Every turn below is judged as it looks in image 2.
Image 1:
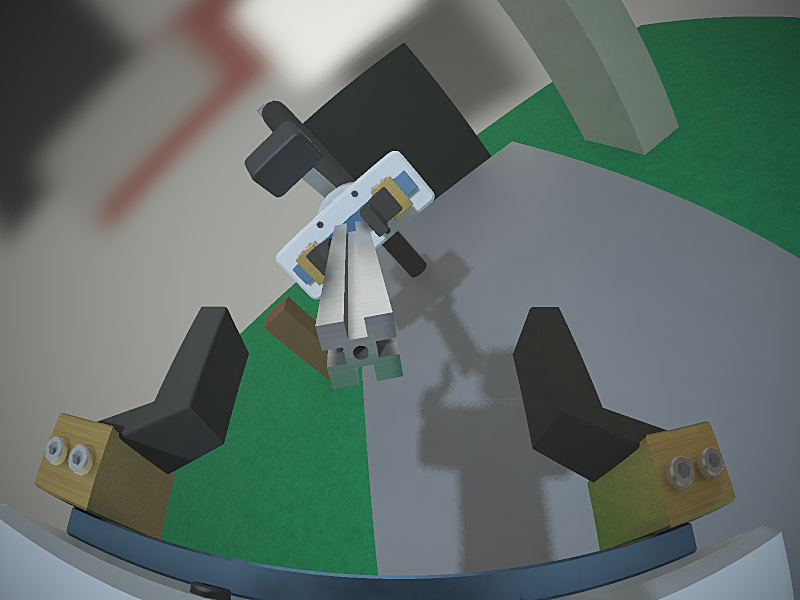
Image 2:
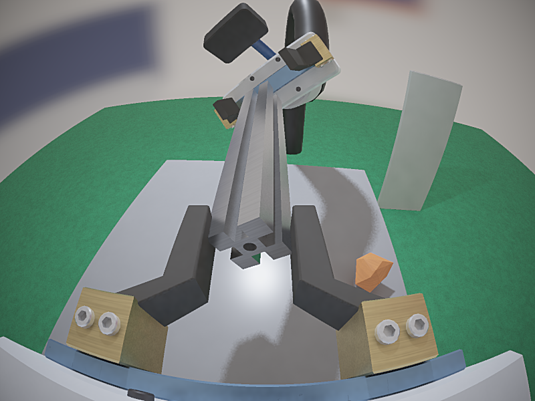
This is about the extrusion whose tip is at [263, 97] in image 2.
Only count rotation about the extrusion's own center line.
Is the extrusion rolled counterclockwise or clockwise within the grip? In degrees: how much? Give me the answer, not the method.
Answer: counterclockwise, 32°
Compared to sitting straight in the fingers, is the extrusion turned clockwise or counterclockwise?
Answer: counterclockwise
